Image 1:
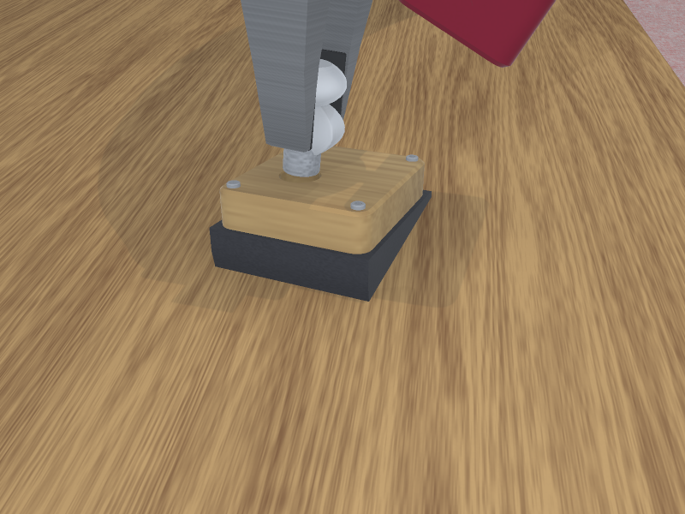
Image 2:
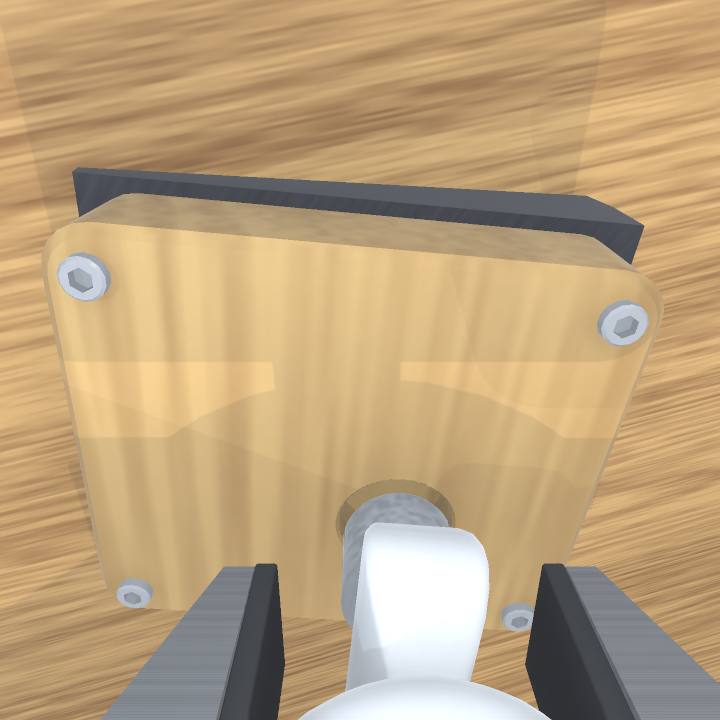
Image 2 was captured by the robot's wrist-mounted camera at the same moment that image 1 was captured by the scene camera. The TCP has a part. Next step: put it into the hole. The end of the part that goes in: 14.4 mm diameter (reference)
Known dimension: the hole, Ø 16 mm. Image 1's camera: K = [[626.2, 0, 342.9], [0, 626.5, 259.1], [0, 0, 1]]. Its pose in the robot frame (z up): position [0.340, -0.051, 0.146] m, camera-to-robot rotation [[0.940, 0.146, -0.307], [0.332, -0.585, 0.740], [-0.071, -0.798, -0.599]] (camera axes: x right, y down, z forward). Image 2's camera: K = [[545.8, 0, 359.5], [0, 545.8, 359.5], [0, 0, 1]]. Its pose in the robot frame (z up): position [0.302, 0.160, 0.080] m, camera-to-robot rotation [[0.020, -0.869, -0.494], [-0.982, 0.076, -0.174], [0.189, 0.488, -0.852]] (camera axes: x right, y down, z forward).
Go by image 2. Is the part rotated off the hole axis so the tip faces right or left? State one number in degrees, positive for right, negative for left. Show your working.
Tip at (396, 534)
20 mm back along its center line: (408, 669)
If it were straight, that would be at (407, 681)
The difference has a component of 2.0 px right
At about 9.72 px/mm, that's 2.0 / 9.72 = 0.2 mm
Its rear end leans asin(0.2 / 20) = 1° that way, so its tip points left
So: -1

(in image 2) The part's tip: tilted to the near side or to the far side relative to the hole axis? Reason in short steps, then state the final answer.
If it were straight, the part would be seen about 47° from end-on
It's seen about 41° from end-on
Its rear end leans 47 - 41 = 6° to the near side, so its tip points to the far side
So: Far side
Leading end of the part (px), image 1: (301, 170)
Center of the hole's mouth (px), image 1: (300, 175)
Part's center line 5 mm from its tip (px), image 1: (302, 158)
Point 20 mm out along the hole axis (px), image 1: (298, 124)
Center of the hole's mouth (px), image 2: (395, 525)
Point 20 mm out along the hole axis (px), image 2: (405, 664)
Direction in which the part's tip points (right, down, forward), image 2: [0.00, -0.40, 0.92]
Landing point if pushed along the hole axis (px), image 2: (395, 522)
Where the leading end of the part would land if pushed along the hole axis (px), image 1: (301, 175)

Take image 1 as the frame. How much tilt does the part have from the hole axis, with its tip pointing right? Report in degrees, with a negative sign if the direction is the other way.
-5

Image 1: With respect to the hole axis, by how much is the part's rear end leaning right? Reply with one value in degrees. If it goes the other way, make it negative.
5

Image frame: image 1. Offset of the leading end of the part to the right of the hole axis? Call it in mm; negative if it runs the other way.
0.5
